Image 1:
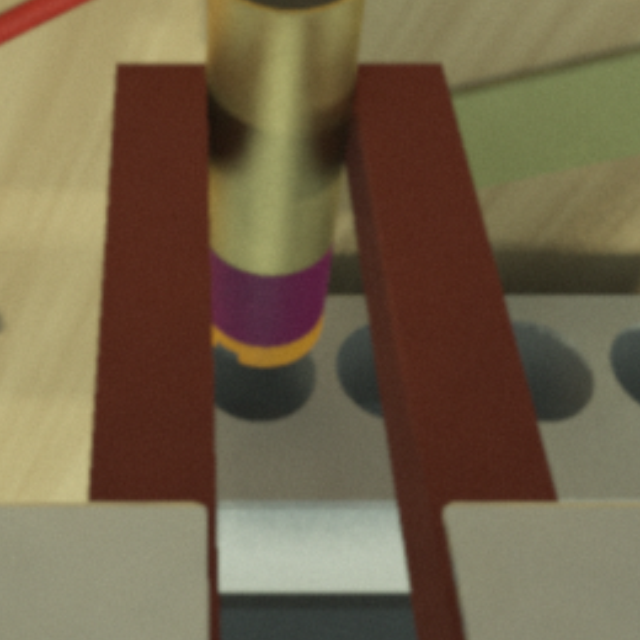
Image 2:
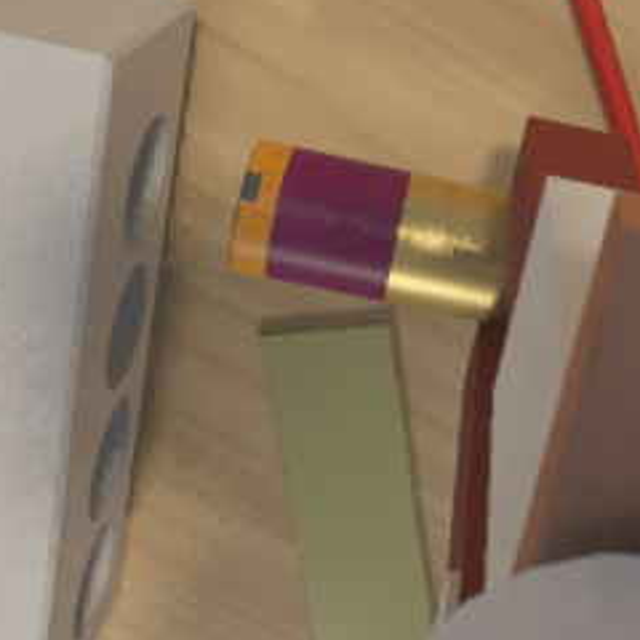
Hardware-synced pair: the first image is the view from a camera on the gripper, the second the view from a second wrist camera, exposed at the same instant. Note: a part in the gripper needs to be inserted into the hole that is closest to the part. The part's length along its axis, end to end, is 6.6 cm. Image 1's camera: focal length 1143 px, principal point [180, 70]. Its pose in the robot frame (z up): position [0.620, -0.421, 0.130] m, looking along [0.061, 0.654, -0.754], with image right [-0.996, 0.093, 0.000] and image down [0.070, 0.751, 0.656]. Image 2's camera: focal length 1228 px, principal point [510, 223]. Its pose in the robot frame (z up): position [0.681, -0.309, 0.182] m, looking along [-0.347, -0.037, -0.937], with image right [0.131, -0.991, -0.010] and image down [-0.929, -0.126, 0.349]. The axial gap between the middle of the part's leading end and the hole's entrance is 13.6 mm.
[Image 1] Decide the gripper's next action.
It's lined up and straight, so slide it straight in.
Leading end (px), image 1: [261, 316]
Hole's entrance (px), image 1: [257, 369]
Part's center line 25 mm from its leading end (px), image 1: [270, 203]
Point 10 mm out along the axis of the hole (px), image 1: [260, 331]
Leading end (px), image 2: [246, 204]
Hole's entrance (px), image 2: [146, 182]
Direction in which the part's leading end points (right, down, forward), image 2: [-0.97, -0.21, -0.07]
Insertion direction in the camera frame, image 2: [-0.98, -0.21, -0.07]
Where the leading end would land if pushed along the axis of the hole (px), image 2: [146, 183]
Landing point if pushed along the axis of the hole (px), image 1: [257, 369]
